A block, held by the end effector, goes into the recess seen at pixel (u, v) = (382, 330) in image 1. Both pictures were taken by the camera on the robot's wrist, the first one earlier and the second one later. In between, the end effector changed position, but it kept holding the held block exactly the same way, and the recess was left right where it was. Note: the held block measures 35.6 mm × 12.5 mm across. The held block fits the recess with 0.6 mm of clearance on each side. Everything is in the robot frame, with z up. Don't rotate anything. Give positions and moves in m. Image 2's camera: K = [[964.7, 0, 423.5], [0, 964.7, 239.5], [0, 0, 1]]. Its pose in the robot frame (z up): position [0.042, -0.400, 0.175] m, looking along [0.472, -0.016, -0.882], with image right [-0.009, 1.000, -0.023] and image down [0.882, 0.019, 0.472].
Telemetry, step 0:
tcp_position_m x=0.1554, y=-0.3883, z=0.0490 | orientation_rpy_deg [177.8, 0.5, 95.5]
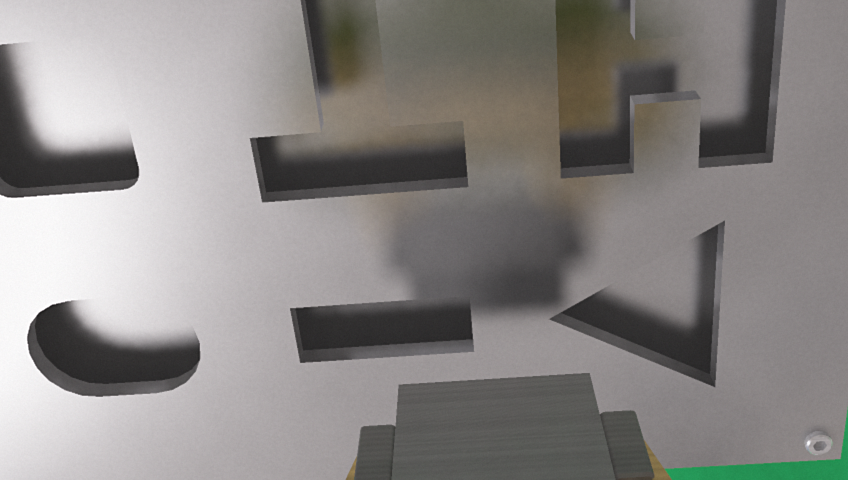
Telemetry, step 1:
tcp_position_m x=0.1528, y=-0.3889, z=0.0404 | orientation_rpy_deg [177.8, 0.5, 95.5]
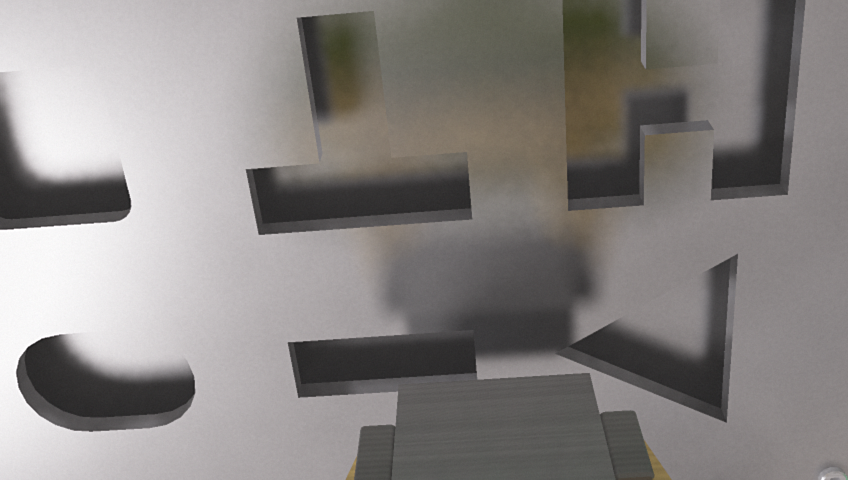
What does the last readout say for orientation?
[177.8, 0.5, 95.5]
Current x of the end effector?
0.1528
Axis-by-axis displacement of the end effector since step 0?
x=-0.0026, y=-0.0006, z=-0.0086
